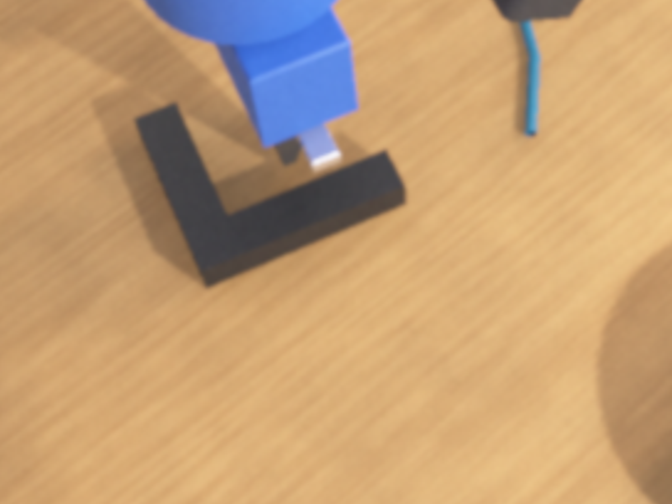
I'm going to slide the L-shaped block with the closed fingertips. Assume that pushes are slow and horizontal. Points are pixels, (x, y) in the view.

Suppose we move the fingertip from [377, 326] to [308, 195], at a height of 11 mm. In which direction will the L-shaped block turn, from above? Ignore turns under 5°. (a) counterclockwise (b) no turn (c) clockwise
a
